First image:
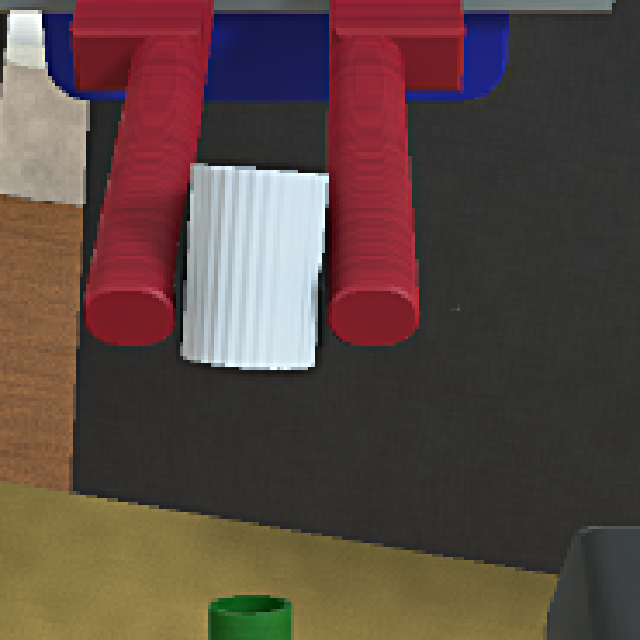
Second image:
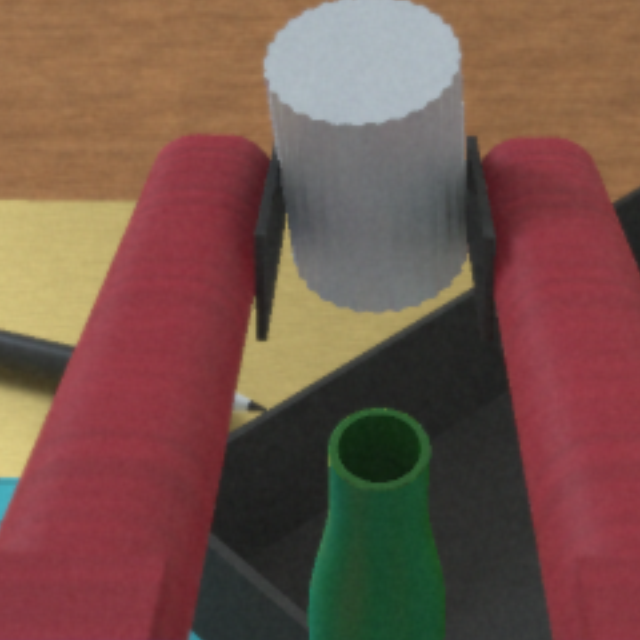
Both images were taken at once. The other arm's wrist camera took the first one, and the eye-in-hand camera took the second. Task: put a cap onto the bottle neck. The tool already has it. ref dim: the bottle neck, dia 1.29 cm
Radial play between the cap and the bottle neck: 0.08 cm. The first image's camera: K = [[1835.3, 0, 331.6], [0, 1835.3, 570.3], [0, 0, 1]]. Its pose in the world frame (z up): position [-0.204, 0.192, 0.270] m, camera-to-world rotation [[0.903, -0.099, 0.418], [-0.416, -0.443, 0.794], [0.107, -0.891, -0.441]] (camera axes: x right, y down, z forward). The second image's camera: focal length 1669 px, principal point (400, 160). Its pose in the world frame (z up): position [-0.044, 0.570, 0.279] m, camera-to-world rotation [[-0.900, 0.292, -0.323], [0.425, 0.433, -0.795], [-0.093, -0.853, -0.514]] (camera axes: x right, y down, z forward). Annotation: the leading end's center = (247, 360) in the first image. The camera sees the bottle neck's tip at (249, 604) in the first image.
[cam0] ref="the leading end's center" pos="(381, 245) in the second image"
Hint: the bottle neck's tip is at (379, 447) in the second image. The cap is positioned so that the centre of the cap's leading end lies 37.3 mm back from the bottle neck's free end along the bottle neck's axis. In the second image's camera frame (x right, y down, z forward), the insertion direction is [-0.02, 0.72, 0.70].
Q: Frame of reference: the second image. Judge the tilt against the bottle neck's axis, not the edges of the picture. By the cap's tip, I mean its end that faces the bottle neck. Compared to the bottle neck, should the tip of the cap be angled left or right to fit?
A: Left.
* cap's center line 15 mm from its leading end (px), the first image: (254, 257)
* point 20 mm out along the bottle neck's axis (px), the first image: (248, 475)
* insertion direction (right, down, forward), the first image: [0.00, 0.97, 0.23]
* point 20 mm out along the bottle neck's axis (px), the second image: (380, 346)
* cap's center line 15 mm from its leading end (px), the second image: (371, 148)
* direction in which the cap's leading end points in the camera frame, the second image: [0.06, 0.71, 0.70]
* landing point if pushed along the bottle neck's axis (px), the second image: (378, 447)
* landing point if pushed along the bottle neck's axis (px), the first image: (250, 604)
